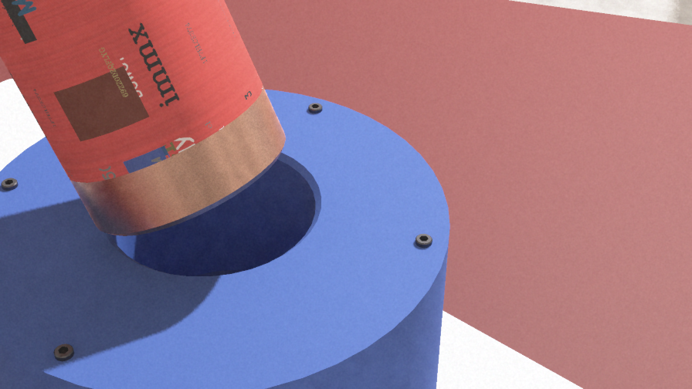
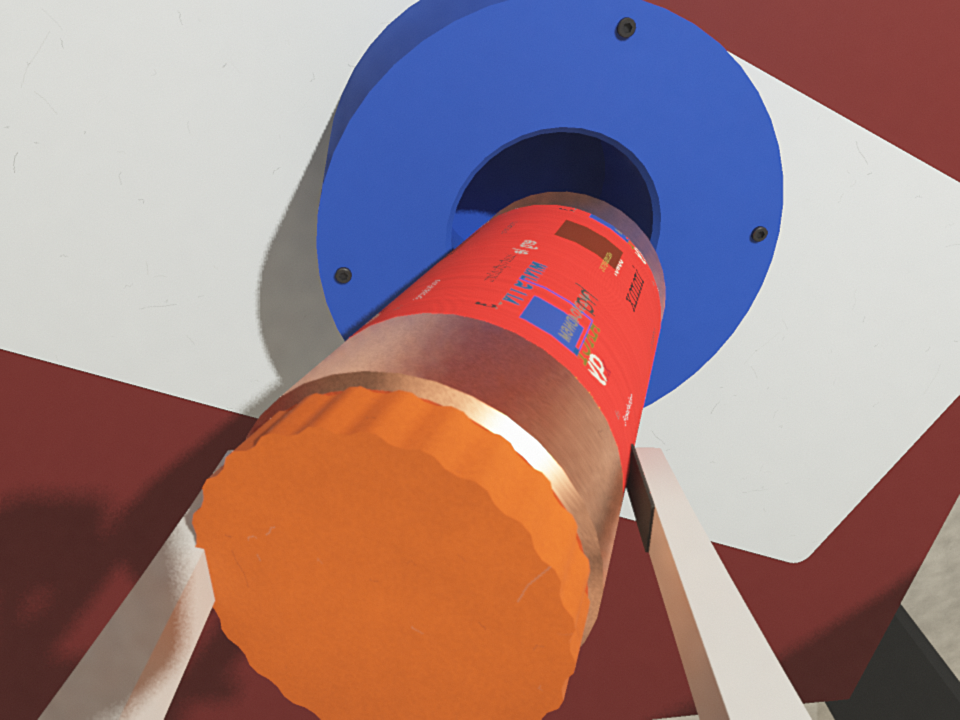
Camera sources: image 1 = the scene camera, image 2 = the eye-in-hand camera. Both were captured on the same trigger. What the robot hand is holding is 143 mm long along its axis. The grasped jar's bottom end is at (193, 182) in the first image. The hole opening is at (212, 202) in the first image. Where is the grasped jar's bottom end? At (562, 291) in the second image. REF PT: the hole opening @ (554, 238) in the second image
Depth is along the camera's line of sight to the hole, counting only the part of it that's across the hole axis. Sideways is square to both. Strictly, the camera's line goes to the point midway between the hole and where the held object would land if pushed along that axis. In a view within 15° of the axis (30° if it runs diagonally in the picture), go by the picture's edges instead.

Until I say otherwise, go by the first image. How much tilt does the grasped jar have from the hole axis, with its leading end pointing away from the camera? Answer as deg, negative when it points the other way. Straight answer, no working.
-17
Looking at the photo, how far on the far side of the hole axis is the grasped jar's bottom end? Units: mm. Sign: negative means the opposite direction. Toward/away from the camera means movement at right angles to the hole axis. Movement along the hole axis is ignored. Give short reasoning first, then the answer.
The first image: leading end at (193, 182), hole at (212, 202)
The second image: leading end at (562, 291), hole at (554, 238)
Let g be the gap along the axis, d the offset away from the first image's camera, and s the offset to the right in the first image
s ≈ -5.4 mm
In the first image it looks 7.1 mm out along the axis: 0.79 g + 0.61 d + 0.01 s = 7.1
In the second image it looks 15.9 mm out along the axis: 0.45 g - 0.89 d + 0.07 s = 15.9
Solving: g = 16.7 mm, d = -9.9 mm
So: -9.9
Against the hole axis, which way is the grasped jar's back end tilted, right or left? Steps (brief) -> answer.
Leading end at (193, 182)
50 mm back along its center line: (119, 37)
If it were straight, that would be at (176, 40)
The difference has a component of 58.1 px left
At about 3.53 px/mm, that's 58.1 / 3.53 = 16.5 mm
Its back end leans asin(16.5 / 50) = 19° that way, so its leading end points right
So: Left
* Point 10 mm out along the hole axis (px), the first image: (209, 178)
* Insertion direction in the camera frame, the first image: [0.00, 0.79, 0.61]
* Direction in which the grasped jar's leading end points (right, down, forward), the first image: [0.37, 0.85, 0.37]
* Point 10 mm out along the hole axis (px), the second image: (561, 250)
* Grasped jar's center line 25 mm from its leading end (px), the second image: (545, 320)
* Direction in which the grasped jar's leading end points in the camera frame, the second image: [0.29, -0.41, 0.86]
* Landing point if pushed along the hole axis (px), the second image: (551, 269)
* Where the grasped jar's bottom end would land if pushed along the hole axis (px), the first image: (198, 223)
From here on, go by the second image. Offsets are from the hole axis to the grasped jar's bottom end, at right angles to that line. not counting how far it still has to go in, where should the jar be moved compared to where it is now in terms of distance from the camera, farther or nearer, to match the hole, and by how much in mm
nearer, 9.7 mm
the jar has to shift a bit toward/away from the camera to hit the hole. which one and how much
toward, 9.7 mm
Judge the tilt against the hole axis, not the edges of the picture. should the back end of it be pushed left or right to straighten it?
right
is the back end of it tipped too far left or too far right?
left
